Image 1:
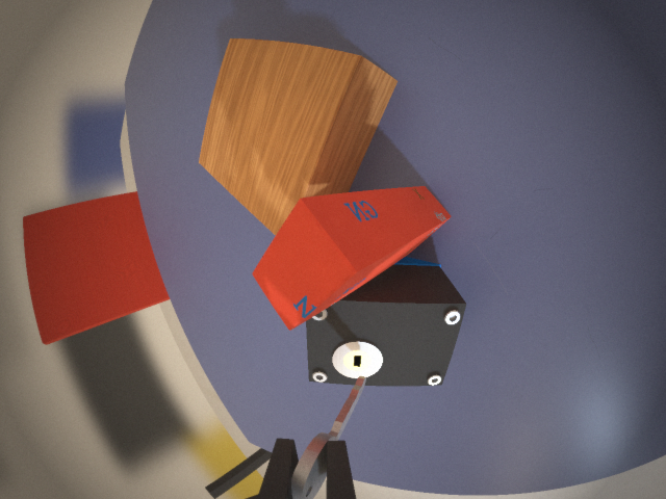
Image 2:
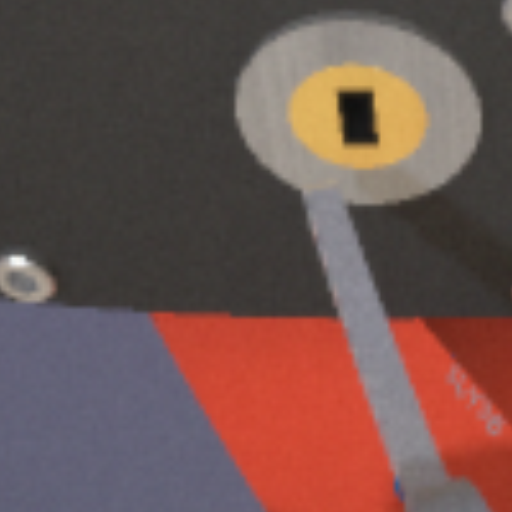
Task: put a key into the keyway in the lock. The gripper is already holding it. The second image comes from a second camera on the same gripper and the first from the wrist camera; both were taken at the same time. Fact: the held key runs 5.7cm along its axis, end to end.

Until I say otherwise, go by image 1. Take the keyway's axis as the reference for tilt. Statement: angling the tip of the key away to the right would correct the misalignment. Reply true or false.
false
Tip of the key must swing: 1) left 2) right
1
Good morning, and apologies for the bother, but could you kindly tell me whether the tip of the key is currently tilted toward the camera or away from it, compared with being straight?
Away
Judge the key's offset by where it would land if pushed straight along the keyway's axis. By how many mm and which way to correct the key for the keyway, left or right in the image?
2.6 mm left
